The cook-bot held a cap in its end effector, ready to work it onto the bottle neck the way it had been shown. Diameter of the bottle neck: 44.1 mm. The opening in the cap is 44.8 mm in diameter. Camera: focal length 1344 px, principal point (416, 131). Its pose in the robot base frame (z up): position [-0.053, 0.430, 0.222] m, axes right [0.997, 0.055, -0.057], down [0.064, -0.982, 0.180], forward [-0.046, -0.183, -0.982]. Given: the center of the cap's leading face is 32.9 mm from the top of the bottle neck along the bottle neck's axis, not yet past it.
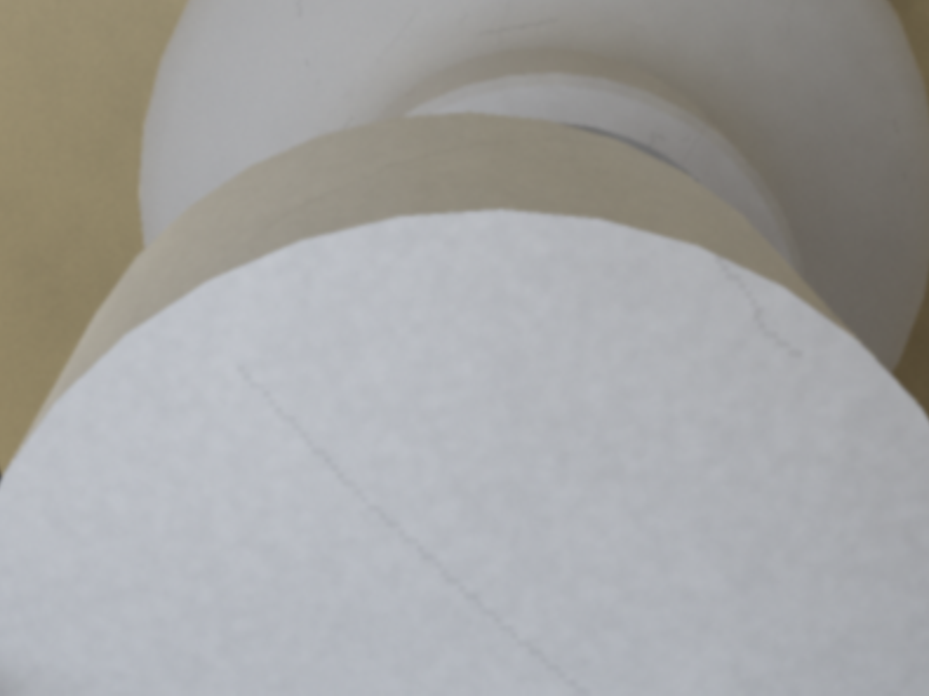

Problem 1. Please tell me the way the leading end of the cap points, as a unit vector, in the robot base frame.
[-0.09, 0.04, -1.00]
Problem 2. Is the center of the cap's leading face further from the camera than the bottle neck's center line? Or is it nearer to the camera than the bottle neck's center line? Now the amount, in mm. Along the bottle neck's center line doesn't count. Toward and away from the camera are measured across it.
nearer, 0.4 mm
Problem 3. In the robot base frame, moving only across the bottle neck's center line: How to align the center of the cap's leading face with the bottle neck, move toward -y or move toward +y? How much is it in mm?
+y, 0.2 mm
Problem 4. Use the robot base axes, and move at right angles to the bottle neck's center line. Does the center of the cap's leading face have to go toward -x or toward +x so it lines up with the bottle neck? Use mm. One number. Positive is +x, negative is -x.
+6.6
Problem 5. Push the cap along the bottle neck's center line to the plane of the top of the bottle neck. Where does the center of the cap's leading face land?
(467, 330)
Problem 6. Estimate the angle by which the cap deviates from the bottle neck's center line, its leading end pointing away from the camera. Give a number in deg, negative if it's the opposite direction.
-3
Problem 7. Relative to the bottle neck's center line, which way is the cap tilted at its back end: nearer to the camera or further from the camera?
further
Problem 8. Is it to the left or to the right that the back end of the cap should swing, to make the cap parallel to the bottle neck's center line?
left
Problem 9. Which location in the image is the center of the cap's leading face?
(457, 508)
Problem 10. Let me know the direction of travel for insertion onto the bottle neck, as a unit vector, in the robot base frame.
[0.00, 0.00, -1.00]
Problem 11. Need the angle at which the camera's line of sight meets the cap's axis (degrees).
29°
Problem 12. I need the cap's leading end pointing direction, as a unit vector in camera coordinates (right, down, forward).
[-0.03, -0.23, 0.97]
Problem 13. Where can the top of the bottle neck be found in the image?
(546, 333)
